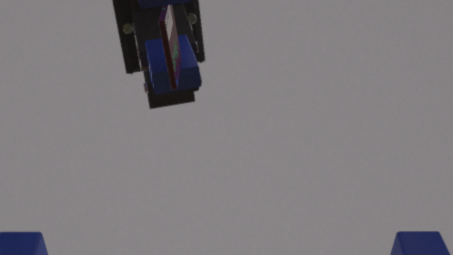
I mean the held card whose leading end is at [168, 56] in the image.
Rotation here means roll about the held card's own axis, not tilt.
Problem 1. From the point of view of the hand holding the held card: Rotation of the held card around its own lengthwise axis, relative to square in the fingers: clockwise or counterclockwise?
Clockwise

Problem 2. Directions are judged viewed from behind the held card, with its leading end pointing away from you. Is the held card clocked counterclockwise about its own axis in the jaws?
No

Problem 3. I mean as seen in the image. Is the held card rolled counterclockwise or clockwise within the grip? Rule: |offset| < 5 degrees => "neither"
neither
